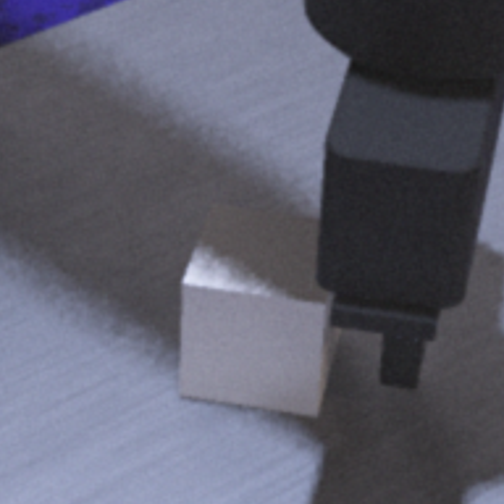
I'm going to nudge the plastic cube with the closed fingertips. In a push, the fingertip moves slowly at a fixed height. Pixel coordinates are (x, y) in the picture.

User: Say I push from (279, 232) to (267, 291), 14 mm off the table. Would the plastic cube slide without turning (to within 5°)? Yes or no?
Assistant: Yes

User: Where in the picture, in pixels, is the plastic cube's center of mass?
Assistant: (264, 308)

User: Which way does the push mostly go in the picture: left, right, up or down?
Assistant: down
